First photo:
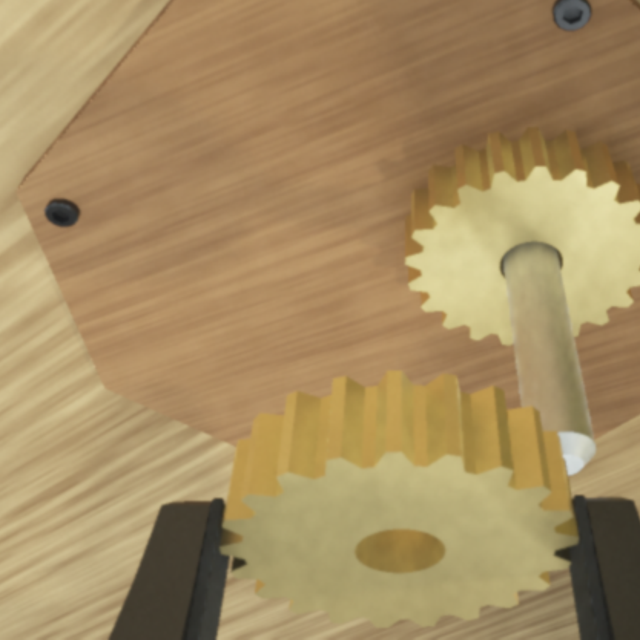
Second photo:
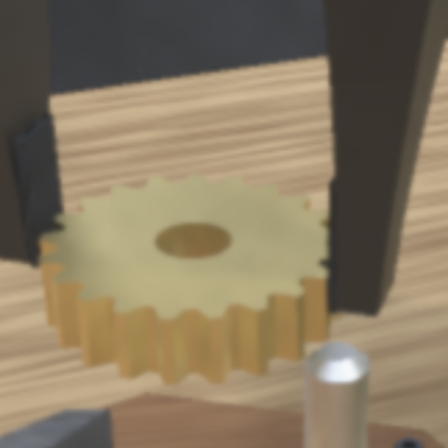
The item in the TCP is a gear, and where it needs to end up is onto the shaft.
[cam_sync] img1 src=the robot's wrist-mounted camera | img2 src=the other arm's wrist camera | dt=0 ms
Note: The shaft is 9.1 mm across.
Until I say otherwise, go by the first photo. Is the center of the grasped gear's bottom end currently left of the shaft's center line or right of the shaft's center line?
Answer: left
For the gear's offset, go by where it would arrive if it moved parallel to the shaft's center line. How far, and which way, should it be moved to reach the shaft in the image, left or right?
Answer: 21.0 mm right
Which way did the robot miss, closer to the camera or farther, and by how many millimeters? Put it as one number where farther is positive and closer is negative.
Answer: -5.1 mm
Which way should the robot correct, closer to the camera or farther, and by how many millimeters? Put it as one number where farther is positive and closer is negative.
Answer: +5.1 mm
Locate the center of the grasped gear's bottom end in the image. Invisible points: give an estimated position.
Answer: (400, 473)
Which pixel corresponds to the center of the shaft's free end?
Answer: (563, 465)
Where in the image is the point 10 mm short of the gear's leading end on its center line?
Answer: (400, 550)
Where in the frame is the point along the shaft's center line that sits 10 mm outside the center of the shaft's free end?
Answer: (575, 538)
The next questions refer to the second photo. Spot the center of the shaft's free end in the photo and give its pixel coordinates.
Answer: (337, 351)
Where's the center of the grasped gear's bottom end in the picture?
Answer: (196, 303)
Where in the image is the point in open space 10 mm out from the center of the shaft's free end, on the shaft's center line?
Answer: (338, 289)
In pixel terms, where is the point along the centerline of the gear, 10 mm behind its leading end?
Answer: (193, 241)
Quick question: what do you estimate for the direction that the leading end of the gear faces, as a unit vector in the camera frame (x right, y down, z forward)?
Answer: [-0.04, 0.84, 0.55]
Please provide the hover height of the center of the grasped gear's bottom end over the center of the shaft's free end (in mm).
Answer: 2.5
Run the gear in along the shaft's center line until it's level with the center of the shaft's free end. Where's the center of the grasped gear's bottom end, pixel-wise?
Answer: (197, 318)
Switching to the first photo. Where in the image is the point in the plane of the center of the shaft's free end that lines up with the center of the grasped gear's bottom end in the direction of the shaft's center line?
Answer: (400, 455)
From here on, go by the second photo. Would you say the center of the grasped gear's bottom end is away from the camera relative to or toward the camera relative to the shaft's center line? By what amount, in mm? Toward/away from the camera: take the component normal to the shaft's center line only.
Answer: 9.3 mm away
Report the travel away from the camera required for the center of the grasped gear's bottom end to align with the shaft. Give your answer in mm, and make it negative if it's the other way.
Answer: -9.3
